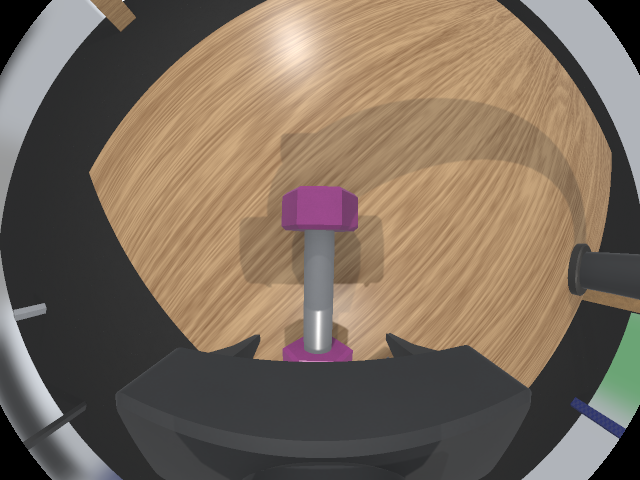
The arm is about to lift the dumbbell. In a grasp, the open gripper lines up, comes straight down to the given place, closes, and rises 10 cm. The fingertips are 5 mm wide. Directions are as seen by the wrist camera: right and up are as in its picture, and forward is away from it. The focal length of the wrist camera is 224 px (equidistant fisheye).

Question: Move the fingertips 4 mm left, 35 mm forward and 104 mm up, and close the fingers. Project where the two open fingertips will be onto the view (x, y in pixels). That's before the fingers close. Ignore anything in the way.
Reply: [264, 192] and [370, 191]

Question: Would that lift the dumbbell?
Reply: No
